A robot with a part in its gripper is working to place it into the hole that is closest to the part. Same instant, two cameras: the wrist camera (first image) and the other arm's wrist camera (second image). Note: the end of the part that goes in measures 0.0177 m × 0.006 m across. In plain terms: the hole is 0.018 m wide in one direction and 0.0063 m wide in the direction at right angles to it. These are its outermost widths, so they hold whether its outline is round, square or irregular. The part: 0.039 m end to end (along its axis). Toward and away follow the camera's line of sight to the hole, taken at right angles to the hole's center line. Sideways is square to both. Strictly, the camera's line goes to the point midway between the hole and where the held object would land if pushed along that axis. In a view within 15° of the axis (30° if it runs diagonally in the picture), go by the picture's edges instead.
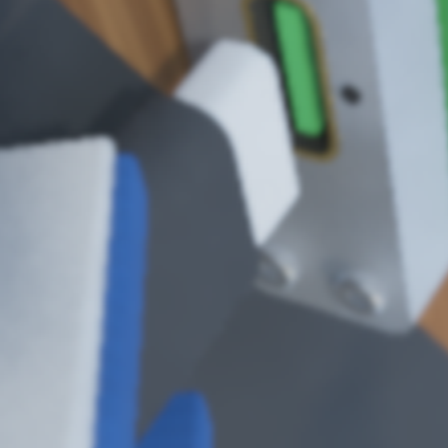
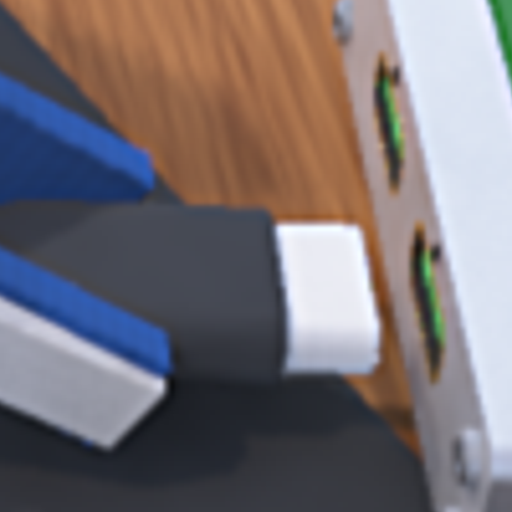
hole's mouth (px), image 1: (291, 77)
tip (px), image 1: (257, 122)
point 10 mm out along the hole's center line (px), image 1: (234, 152)
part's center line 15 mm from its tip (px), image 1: (164, 241)
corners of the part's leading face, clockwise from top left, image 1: (209, 34), (272, 50), (301, 204), (244, 187)
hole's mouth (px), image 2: (426, 301)
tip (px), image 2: (364, 299)
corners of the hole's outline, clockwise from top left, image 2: (419, 217), (446, 338), (434, 387), (408, 266)
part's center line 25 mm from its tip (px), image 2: (108, 290)
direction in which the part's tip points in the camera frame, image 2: [1.00, 0.04, 0.04]
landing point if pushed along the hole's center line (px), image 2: (426, 301)
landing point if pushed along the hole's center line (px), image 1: (291, 78)

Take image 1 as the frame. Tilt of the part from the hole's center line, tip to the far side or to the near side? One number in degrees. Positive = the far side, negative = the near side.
0
